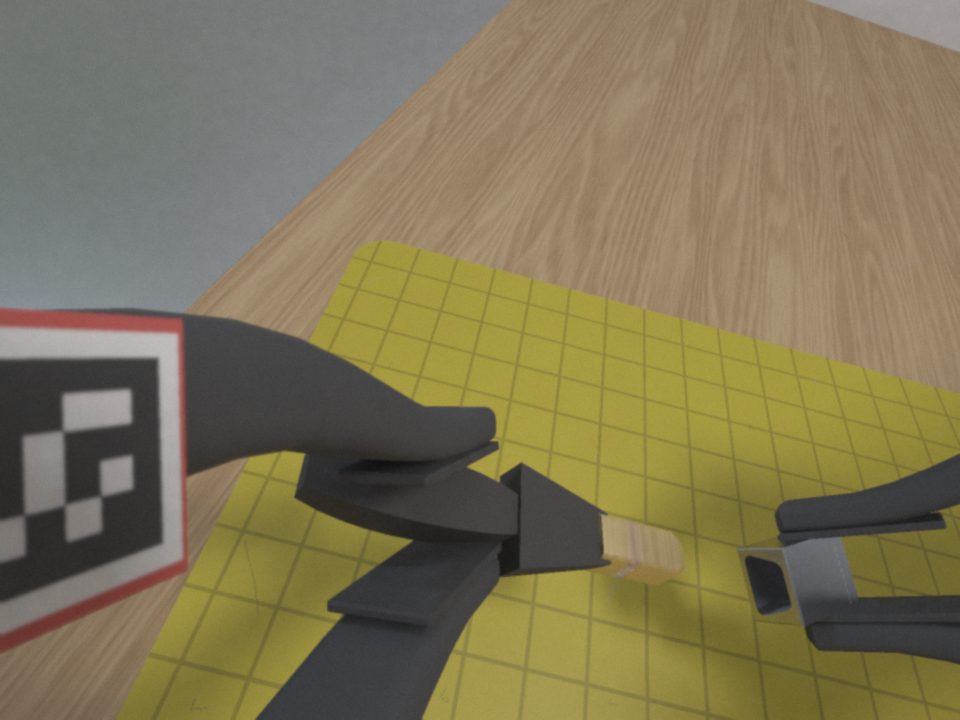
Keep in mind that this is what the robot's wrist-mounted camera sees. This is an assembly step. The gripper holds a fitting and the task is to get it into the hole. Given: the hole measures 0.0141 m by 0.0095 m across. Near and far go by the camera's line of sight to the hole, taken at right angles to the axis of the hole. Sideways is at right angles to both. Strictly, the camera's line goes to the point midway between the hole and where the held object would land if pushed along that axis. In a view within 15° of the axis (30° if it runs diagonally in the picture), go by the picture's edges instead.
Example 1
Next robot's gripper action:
Tilt the fitting's rear end 20° down in the image, pivoting on its leading end. Roll it 12° clockwise, as seen from its rear end. Move the fitting 12.0 mm down in the image and 4.1 mm towards the camera. Then push it straight in.
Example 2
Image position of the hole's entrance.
(768, 585)
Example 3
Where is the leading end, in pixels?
(674, 557)
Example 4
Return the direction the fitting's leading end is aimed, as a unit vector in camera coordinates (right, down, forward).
[0.88, 0.30, 0.36]
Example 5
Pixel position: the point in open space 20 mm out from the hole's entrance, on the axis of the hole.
(717, 604)
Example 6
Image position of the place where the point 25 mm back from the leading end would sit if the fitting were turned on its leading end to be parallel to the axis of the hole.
(596, 579)
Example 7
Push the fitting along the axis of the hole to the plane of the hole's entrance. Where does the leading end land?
(731, 541)
